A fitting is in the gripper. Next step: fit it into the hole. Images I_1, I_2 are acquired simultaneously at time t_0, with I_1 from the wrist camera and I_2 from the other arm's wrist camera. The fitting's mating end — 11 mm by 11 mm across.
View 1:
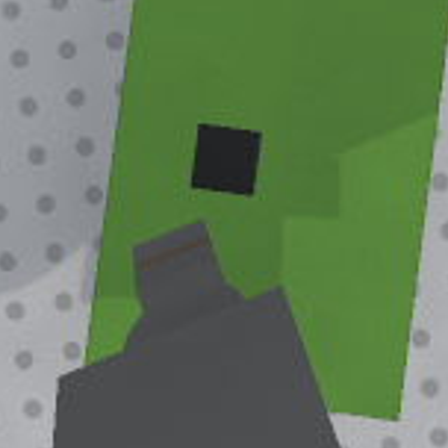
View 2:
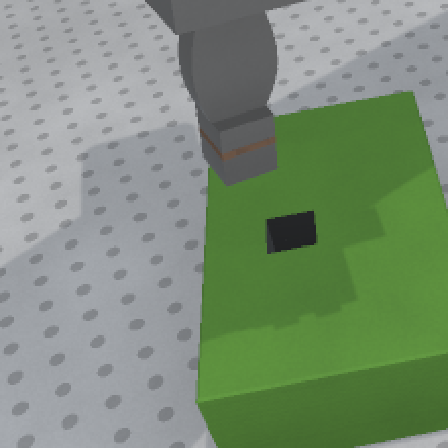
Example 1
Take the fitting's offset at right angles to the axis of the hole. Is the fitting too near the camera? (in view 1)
No
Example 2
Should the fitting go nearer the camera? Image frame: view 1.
Yes
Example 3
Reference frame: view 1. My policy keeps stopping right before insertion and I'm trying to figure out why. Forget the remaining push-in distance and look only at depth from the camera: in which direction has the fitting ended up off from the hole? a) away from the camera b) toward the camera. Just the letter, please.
a
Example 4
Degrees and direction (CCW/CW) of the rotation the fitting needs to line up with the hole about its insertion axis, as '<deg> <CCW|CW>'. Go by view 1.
26 CW
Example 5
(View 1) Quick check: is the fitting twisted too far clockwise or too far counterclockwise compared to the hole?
counterclockwise
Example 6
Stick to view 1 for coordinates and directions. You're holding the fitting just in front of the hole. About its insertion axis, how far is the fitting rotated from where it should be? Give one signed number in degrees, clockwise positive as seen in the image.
-26°
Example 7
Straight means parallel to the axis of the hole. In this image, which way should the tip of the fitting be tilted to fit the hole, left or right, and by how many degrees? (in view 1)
Right, 9 degrees
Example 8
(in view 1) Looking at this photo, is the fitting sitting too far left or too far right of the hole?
It's sitting too far left.
